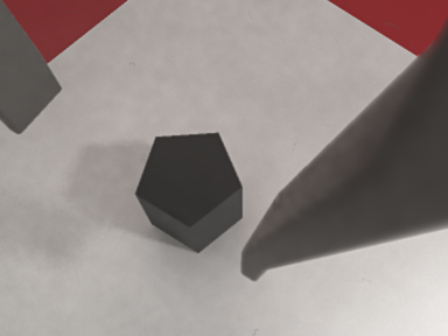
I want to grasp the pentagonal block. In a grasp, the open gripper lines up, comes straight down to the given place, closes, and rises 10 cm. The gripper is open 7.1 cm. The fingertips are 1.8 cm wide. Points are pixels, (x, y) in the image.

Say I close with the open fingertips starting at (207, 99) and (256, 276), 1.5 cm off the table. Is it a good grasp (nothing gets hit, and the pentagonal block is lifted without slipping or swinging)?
Yes.
